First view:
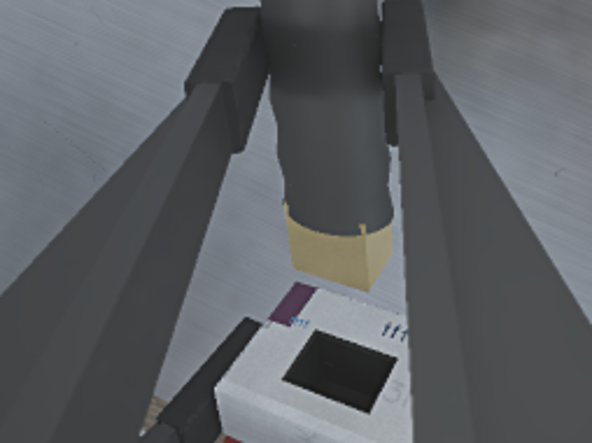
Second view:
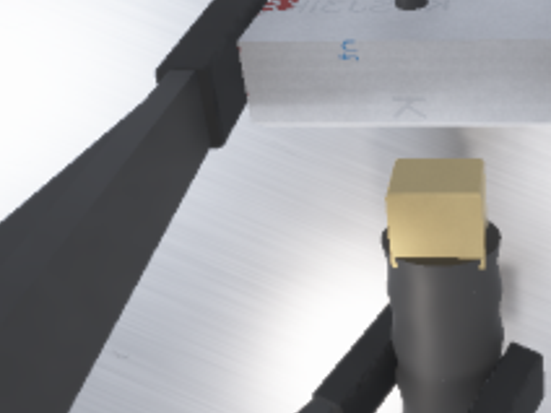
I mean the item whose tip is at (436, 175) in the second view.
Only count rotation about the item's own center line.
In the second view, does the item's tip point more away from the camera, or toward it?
Toward

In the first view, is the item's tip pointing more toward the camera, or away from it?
Away

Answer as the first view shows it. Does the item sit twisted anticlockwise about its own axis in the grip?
No
